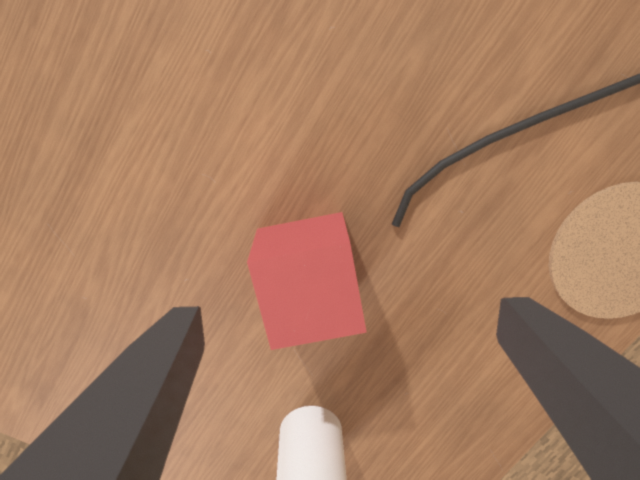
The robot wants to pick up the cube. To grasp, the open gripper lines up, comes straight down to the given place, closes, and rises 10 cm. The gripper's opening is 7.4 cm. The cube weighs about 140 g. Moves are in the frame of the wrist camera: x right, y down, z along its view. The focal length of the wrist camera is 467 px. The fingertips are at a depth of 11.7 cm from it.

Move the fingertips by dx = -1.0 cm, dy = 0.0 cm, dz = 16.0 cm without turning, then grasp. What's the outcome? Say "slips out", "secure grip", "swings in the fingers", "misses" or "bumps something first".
secure grip

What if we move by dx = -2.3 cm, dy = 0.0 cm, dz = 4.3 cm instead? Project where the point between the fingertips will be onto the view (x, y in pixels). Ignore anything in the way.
[275, 299]

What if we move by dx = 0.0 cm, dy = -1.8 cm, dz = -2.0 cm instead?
[358, 249]

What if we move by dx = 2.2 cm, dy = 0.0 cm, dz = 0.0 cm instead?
[439, 321]

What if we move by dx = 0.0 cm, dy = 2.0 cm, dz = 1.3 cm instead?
[348, 385]

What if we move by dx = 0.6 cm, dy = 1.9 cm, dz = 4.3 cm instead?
[360, 355]

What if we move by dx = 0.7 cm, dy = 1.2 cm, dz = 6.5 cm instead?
[359, 323]

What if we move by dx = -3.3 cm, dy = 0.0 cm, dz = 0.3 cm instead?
[221, 319]
